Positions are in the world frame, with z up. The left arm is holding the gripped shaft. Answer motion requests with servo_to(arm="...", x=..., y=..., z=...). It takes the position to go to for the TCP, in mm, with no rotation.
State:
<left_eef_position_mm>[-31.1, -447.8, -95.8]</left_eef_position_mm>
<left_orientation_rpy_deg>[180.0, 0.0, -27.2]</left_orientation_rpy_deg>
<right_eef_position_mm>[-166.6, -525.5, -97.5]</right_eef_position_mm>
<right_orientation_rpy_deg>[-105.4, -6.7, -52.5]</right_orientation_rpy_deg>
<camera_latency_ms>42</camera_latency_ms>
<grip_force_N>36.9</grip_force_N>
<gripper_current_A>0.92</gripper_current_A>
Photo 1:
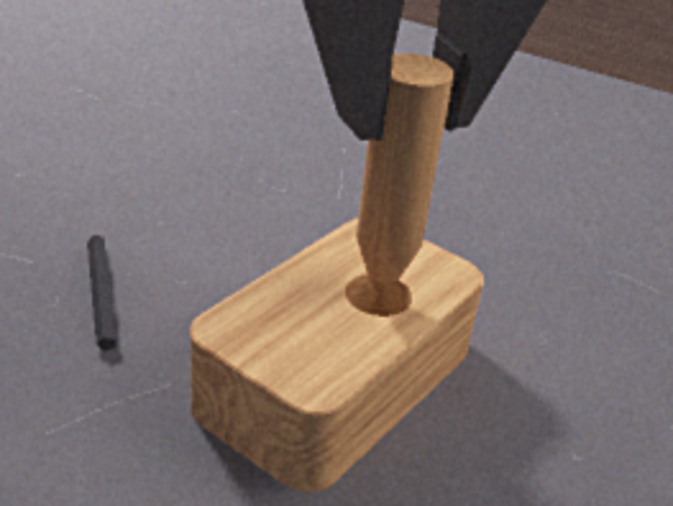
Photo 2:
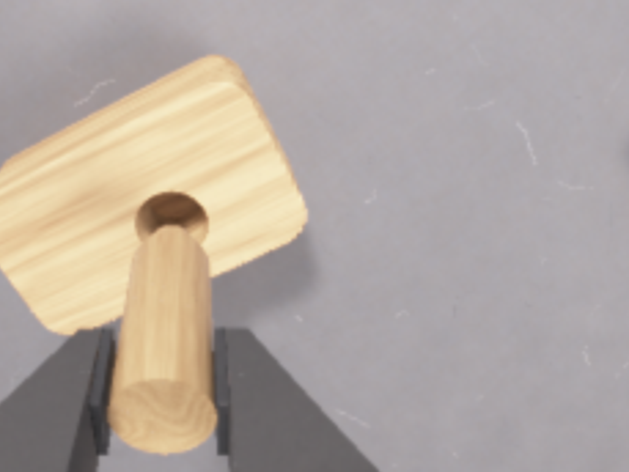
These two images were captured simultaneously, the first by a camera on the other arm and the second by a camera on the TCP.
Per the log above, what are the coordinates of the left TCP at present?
[-31.1, -447.8, -95.8]
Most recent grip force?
36.9 N
